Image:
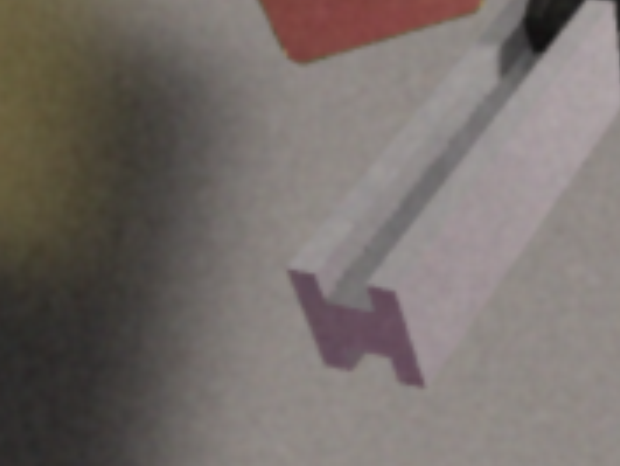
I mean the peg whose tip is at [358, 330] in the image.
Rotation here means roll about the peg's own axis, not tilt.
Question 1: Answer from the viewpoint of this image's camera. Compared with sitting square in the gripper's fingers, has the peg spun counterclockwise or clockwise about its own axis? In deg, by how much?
Clockwise, 10°

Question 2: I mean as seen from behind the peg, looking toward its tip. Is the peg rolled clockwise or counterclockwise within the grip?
Counterclockwise
